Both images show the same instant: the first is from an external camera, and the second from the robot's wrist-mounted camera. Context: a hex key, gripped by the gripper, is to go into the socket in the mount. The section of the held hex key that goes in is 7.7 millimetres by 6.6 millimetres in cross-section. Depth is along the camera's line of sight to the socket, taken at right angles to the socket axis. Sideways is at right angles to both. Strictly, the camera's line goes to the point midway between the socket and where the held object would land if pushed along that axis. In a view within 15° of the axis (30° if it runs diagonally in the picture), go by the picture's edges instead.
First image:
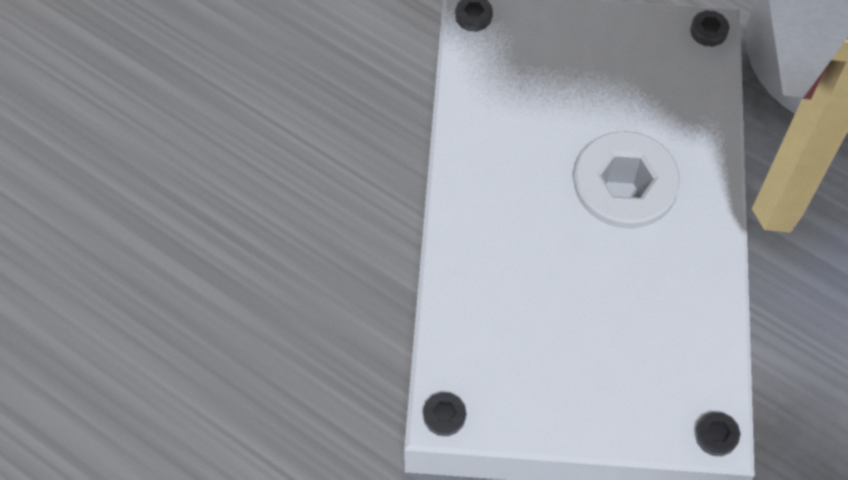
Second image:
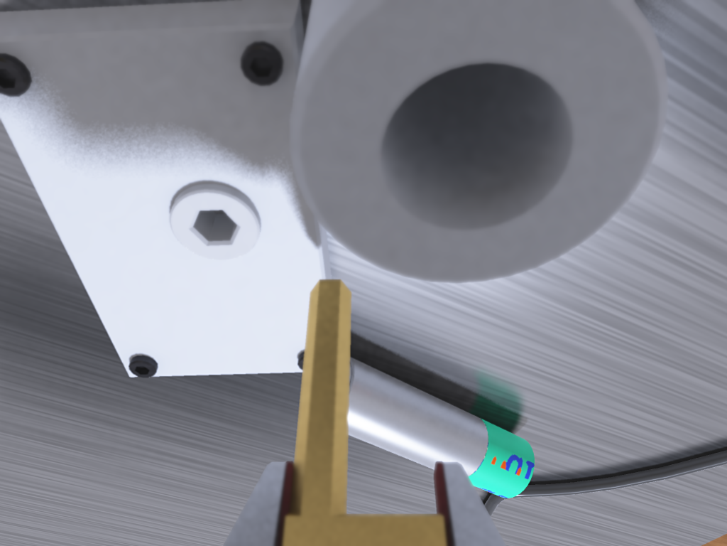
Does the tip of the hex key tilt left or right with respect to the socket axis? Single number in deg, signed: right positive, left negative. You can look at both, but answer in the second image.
0

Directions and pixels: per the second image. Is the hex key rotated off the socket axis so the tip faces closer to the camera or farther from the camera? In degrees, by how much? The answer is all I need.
0°

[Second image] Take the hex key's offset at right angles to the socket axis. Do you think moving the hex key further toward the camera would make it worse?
No

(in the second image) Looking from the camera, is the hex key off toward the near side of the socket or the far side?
Far side
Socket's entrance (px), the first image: (627, 175)
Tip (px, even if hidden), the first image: (776, 212)
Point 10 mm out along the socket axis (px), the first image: (636, 143)
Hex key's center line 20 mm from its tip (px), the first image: (810, 145)
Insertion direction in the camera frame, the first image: [0.00, 0.45, 0.90]
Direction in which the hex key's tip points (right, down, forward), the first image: [0.00, 0.45, 0.90]
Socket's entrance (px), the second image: (214, 227)
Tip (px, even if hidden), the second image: (330, 290)
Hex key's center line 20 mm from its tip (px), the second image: (325, 376)
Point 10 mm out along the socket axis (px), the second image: (204, 263)
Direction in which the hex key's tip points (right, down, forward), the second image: [0.00, -0.68, 0.73]
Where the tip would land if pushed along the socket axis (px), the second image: (332, 261)
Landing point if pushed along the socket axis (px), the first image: (764, 237)
